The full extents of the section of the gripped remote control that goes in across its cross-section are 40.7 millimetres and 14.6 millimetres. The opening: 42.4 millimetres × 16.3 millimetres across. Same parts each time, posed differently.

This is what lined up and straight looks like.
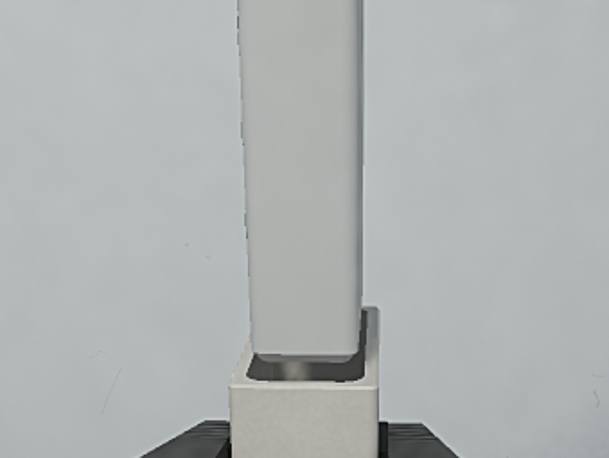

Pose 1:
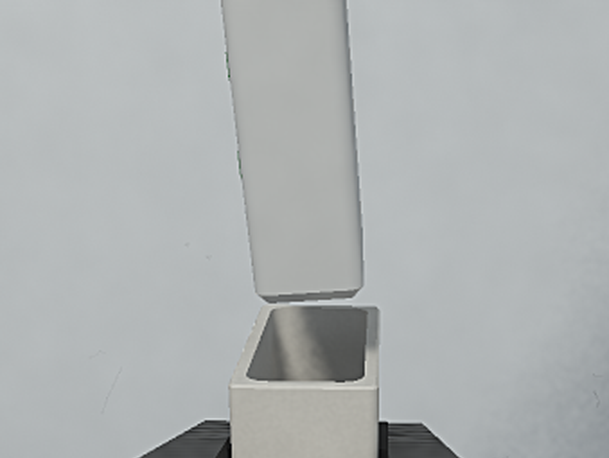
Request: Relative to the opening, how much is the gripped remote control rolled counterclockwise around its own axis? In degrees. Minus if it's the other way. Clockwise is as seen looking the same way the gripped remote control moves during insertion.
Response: 1
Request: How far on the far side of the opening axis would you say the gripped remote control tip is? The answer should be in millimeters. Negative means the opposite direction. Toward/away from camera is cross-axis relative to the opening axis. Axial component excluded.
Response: 0.3
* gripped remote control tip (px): (314, 266)

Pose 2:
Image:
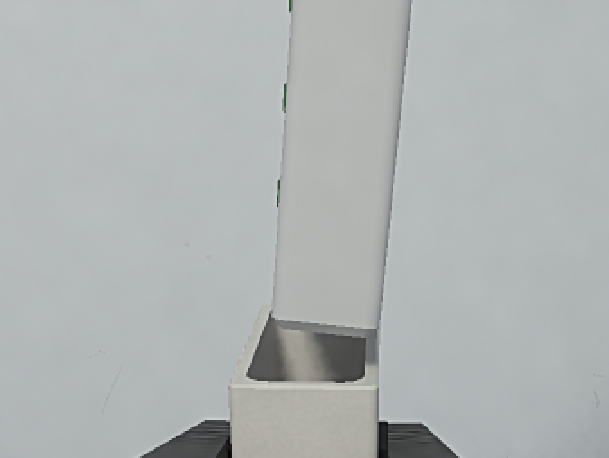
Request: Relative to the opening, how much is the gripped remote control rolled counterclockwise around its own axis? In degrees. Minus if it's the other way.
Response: 0
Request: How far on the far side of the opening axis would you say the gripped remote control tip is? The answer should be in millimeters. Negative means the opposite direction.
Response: -1.0
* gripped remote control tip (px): (330, 311)

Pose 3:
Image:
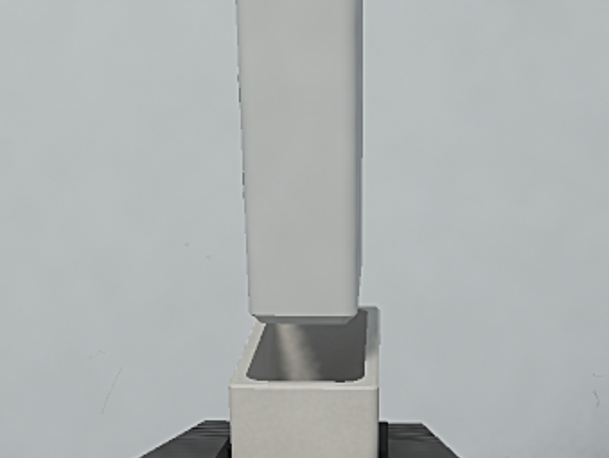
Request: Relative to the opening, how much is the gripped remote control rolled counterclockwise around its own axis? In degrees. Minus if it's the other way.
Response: 0
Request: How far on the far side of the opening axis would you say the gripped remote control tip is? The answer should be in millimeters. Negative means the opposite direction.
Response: 0.2
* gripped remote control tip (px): (311, 292)

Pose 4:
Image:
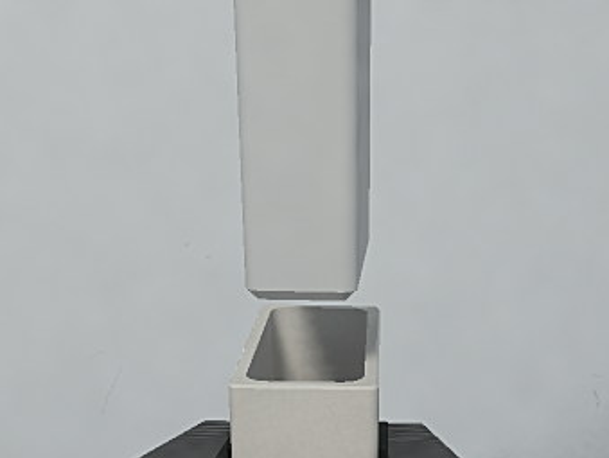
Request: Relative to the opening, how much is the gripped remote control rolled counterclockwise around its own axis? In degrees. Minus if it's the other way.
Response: -2
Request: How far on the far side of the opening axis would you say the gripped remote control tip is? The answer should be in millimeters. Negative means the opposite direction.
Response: -3.9
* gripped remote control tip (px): (313, 270)

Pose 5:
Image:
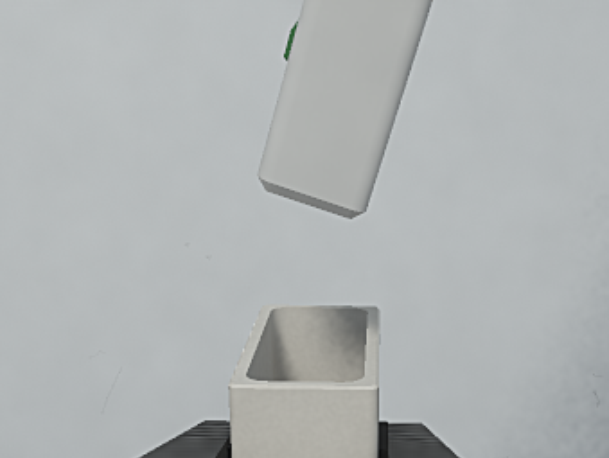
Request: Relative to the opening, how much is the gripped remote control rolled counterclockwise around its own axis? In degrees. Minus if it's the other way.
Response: 2
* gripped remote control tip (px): (312, 178)

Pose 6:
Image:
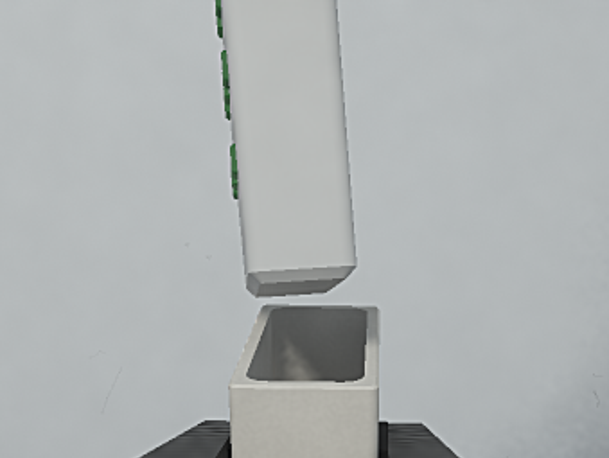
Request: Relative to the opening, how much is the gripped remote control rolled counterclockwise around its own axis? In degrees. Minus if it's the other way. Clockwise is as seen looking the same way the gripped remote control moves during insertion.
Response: 8
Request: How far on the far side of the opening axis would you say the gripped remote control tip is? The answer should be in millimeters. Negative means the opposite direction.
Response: 0.2
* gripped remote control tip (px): (296, 288)

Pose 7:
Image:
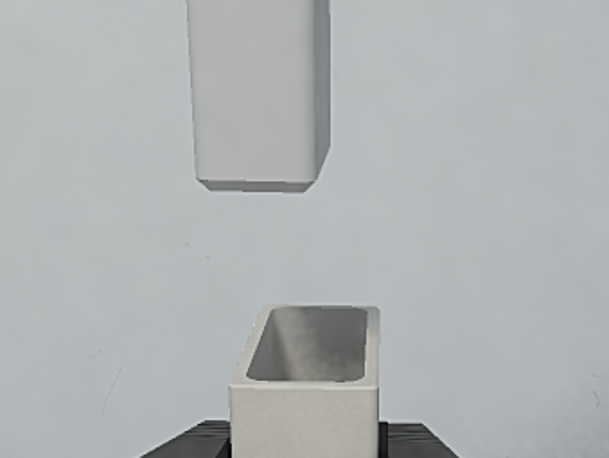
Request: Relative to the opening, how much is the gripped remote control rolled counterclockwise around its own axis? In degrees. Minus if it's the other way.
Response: 0
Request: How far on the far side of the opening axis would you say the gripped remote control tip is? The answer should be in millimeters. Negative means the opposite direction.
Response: -8.2
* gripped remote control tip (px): (270, 171)
